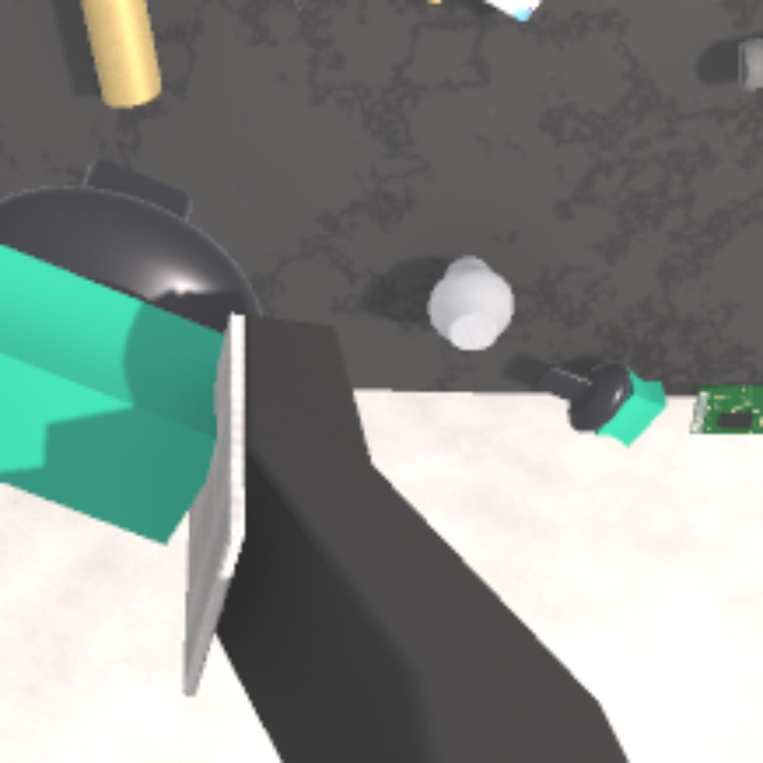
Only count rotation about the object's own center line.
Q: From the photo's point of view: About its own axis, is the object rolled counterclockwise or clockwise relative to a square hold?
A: clockwise

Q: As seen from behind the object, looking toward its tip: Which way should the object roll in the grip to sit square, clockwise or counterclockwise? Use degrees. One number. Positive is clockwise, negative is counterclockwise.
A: -14
